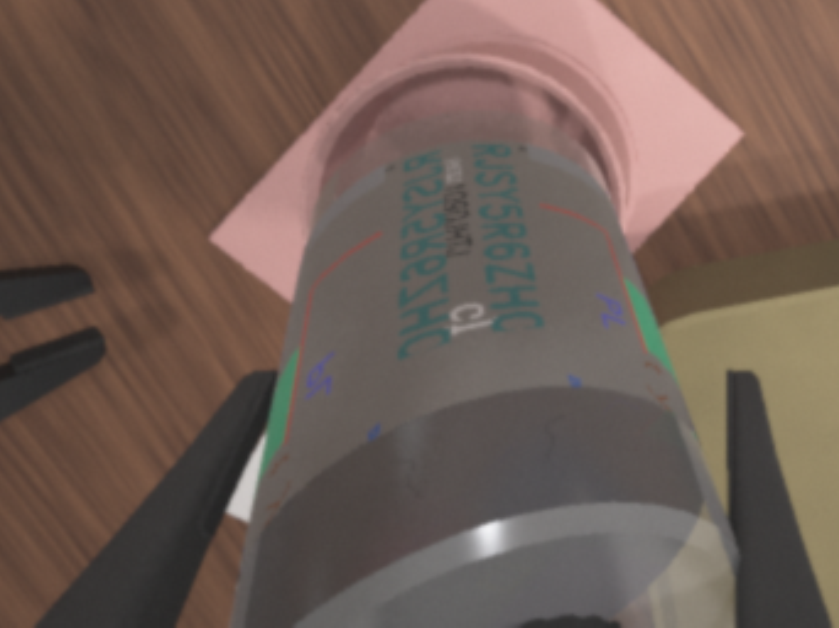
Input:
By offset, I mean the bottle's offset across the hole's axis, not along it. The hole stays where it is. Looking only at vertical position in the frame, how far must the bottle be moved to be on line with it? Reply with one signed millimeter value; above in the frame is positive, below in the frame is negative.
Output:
-0.9 mm

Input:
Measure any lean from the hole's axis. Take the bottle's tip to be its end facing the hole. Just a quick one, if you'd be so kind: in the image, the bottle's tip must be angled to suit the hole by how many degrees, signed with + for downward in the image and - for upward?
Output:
+20.0°

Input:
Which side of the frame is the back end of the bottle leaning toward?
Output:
Right

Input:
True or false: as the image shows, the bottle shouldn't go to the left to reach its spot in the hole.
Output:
False

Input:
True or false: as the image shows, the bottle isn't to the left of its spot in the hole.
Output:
True

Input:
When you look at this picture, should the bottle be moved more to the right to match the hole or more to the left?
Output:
left
